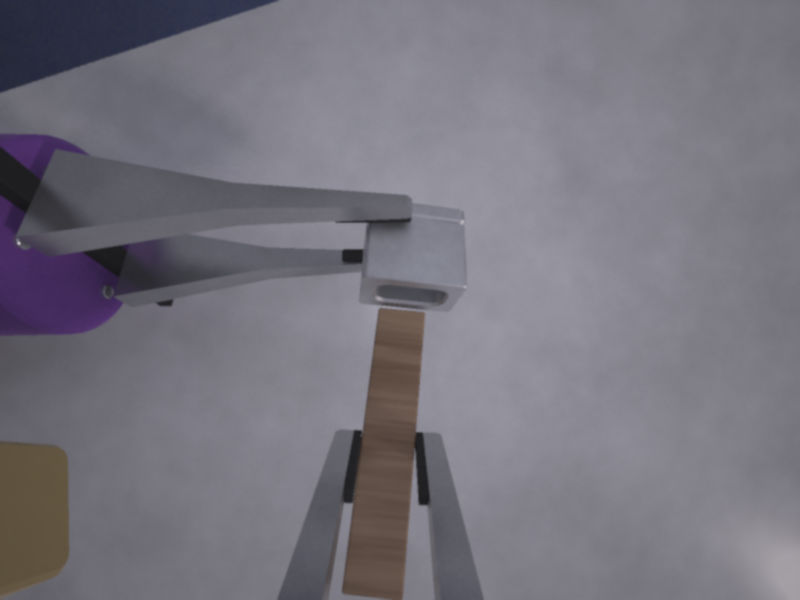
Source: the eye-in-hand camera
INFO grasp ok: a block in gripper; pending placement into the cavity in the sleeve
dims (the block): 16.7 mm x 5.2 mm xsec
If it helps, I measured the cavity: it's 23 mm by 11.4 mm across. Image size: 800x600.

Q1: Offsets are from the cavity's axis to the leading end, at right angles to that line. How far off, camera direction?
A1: 12 mm too far from the camera.
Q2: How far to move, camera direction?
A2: 12 mm toward the camera.
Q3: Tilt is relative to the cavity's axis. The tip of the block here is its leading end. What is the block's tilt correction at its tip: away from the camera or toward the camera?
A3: The tip needs 2° away from the camera.
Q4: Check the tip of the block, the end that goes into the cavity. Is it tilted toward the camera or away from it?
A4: Toward the camera
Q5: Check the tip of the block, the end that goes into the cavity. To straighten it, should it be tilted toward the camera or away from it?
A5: Away from it
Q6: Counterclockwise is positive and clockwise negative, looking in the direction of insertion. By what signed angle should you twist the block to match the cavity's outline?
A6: -7°
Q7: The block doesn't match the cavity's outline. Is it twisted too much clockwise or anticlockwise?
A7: anticlockwise
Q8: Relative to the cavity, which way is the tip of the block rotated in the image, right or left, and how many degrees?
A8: Right, 4 degrees
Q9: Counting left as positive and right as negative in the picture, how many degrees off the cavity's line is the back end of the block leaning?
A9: 4°
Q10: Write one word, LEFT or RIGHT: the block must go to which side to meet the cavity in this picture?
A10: RIGHT
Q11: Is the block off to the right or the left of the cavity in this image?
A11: The left
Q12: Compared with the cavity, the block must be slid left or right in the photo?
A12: Right
